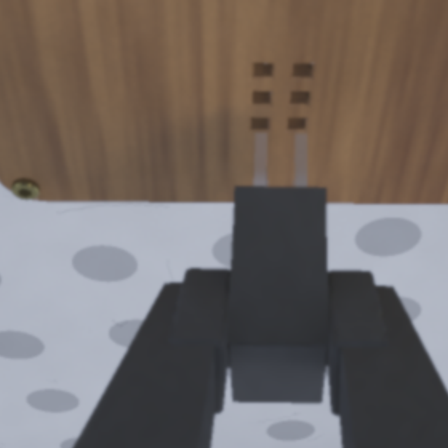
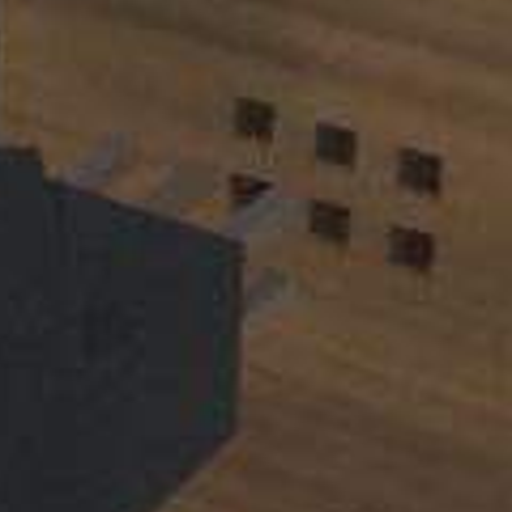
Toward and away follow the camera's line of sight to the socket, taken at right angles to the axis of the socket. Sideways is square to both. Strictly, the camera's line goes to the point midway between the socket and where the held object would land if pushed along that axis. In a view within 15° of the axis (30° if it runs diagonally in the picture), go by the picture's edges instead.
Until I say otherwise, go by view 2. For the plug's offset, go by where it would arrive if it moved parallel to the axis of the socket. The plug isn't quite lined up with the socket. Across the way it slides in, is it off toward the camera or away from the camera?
away
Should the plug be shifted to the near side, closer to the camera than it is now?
Yes
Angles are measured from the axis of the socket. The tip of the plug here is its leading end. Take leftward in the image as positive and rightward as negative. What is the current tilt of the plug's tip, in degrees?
-4°
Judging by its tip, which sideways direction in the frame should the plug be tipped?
Left
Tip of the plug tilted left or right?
Right
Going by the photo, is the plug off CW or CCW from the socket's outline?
It's off 3° CCW.
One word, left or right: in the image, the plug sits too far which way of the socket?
left
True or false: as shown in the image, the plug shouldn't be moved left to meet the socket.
True
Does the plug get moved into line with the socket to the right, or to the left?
right
